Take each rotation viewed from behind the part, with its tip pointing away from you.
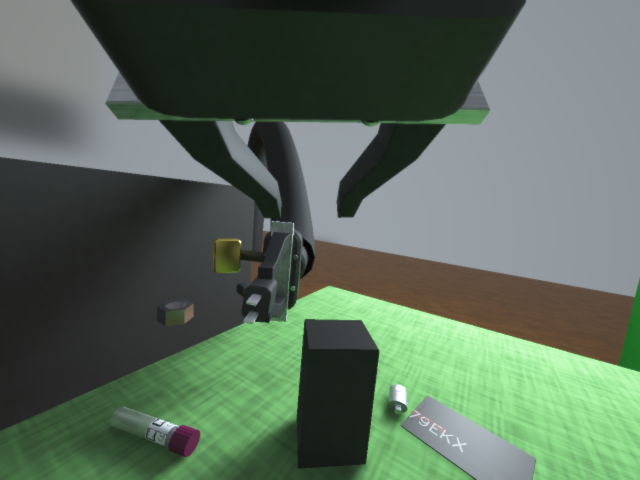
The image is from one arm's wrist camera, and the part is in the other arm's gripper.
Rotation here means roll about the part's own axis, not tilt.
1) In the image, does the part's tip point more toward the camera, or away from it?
Toward
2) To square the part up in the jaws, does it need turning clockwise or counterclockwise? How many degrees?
Clockwise, 5 degrees
